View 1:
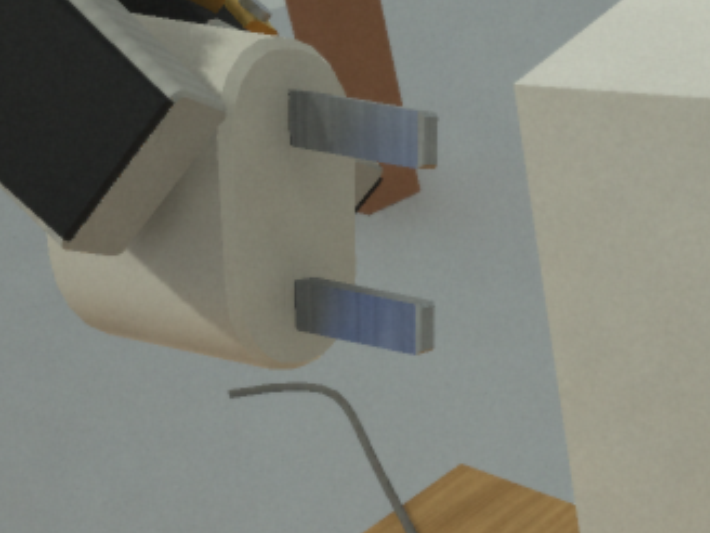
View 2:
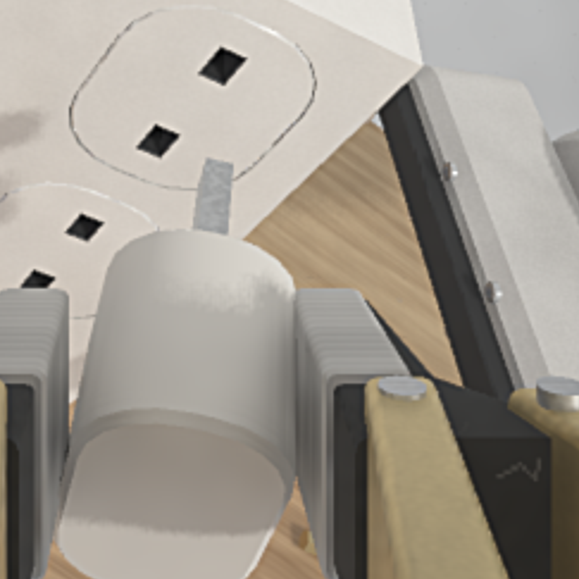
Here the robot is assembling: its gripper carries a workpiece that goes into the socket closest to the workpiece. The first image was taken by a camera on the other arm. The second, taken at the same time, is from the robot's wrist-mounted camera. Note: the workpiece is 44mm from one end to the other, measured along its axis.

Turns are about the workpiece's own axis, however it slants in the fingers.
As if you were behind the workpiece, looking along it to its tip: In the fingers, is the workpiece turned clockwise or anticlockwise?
clockwise
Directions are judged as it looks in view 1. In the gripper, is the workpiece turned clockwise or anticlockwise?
anticlockwise
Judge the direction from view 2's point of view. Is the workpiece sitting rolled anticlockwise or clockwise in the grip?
clockwise
